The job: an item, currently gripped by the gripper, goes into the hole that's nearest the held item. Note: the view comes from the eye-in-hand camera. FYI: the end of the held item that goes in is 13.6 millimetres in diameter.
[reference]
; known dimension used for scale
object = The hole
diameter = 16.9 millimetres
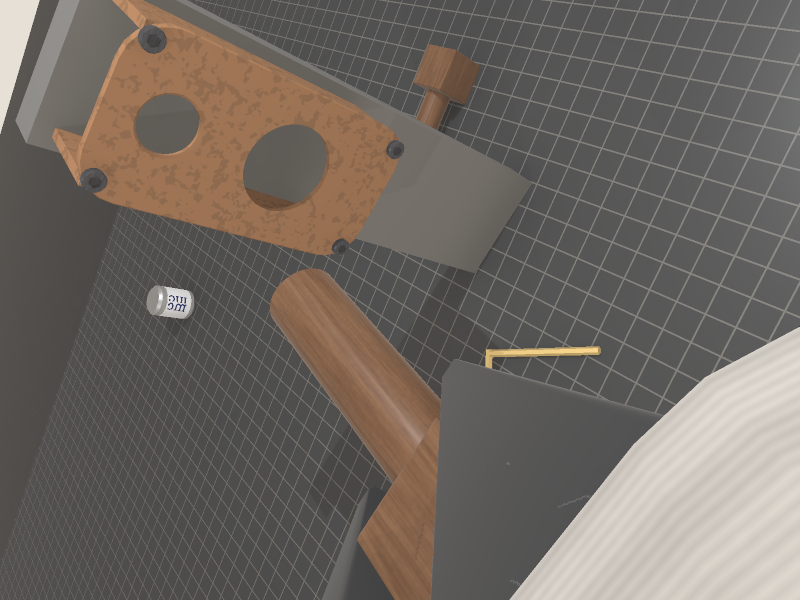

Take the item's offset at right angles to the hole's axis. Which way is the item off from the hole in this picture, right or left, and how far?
Left, 1 mm
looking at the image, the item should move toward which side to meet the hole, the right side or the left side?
the right side
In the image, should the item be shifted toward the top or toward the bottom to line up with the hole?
Toward the top
